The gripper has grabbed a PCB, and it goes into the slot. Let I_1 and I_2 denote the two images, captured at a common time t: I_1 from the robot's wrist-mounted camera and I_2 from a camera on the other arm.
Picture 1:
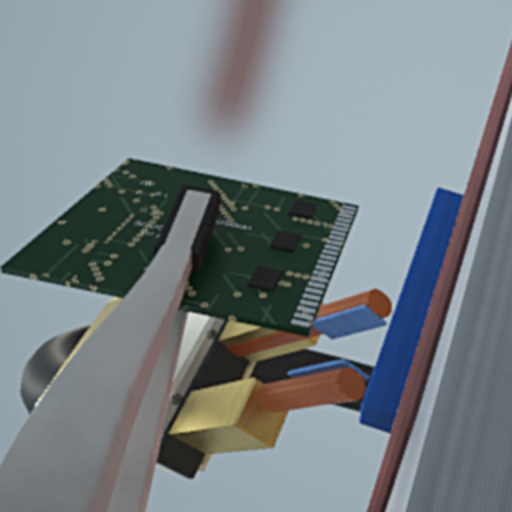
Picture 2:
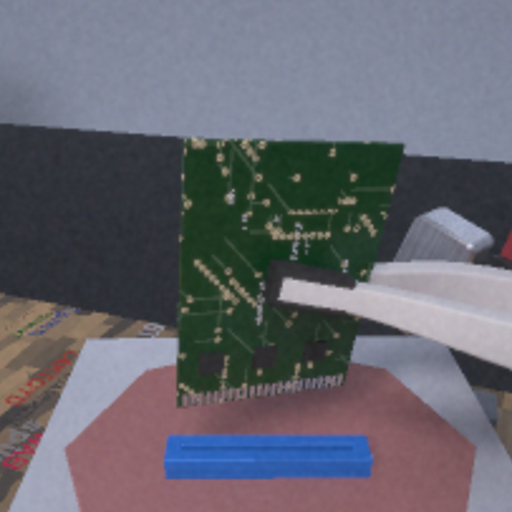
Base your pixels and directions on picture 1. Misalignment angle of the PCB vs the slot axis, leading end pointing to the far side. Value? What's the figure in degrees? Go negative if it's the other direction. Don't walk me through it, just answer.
2

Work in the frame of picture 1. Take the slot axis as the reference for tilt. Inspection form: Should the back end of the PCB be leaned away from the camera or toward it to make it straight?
The back end should be leaned 2° away from the camera.

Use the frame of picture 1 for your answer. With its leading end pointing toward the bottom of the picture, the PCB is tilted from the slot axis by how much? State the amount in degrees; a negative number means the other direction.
-6

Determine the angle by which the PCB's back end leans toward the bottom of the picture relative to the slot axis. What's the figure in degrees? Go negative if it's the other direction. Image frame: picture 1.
6

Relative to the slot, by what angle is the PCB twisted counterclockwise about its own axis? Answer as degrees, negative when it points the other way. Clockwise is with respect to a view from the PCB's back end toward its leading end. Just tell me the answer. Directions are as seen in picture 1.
20

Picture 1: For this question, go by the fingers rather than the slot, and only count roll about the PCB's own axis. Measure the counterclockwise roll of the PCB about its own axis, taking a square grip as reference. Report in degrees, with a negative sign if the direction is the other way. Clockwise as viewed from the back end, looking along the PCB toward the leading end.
11

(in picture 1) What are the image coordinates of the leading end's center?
(337, 261)

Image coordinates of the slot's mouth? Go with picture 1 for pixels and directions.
(401, 292)

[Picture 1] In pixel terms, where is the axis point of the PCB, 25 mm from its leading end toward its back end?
(230, 239)

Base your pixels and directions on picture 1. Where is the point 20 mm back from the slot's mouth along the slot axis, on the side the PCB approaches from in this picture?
(318, 266)

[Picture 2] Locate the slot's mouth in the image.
(267, 446)

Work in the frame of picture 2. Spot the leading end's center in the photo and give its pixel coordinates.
(263, 394)

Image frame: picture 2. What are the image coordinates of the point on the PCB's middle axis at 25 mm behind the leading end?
(276, 309)

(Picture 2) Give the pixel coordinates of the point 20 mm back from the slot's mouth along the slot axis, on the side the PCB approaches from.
(268, 387)

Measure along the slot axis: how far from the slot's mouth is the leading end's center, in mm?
16.0 mm

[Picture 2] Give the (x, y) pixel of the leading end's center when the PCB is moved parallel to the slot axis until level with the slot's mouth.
(262, 441)

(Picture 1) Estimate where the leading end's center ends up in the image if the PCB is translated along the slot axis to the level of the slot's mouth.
(404, 283)
